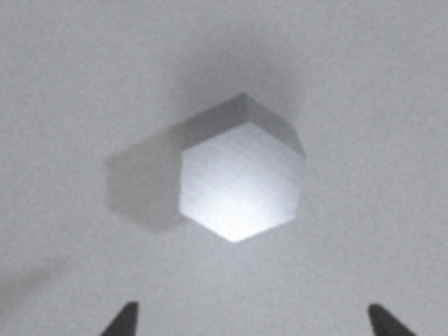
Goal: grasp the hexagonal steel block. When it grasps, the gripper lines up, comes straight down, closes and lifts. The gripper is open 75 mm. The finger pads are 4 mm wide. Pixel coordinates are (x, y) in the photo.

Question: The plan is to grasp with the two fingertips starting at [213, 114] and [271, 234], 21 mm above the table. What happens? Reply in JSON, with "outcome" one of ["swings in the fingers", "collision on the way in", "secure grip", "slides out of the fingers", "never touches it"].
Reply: {"outcome": "secure grip"}
